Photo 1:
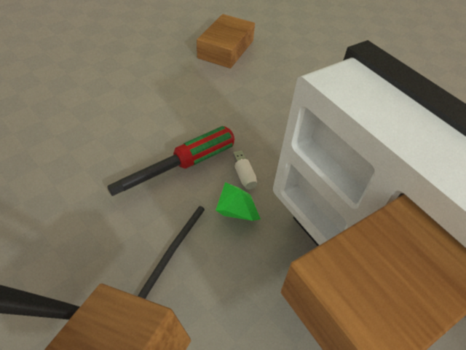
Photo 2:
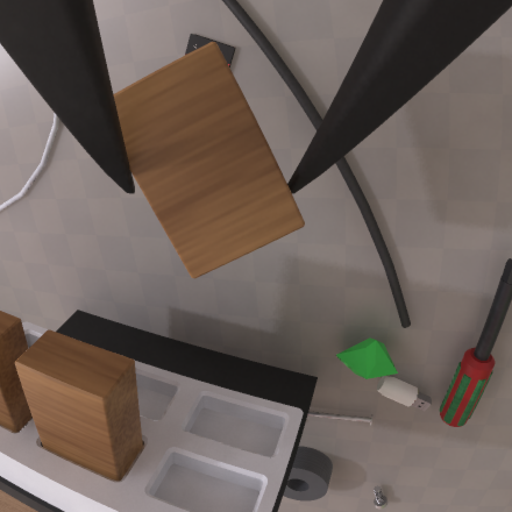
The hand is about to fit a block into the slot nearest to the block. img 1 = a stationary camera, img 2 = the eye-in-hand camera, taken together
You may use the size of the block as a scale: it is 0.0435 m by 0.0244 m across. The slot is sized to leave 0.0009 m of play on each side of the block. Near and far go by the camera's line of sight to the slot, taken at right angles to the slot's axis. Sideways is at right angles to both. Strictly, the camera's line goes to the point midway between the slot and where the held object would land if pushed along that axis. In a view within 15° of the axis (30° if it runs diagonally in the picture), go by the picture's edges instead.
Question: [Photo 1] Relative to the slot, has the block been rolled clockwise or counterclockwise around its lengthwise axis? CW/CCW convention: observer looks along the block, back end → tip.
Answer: counterclockwise

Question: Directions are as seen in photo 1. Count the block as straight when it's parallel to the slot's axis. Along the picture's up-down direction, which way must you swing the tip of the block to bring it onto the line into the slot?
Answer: Downward

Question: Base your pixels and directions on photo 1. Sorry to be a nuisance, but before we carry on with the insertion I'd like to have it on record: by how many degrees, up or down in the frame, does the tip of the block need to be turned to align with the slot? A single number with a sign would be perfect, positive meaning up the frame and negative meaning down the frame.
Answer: -26°

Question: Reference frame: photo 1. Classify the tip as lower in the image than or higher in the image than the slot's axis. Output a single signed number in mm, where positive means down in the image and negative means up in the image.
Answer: 5.1

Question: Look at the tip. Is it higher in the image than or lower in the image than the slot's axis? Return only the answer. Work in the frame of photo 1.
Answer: lower

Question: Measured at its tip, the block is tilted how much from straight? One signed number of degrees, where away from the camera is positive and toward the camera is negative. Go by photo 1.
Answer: +15°

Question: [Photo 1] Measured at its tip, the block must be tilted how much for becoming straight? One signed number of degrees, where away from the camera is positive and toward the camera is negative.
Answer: -15°
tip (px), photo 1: (145, 310)
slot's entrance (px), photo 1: (310, 206)
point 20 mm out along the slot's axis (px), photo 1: (281, 222)
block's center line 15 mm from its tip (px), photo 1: (123, 340)
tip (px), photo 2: (245, 241)
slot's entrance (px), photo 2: (236, 422)
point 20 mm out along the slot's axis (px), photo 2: (239, 396)
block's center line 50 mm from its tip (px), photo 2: (181, 118)
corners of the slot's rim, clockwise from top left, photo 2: (203, 392), (286, 415), (273, 455), (183, 428)
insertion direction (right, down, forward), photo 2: [0.00, 0.88, 0.47]
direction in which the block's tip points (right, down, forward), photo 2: [0.47, 0.84, 0.27]
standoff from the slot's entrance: 100.2 mm
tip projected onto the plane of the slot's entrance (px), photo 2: (228, 417)
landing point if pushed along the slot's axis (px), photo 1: (315, 214)
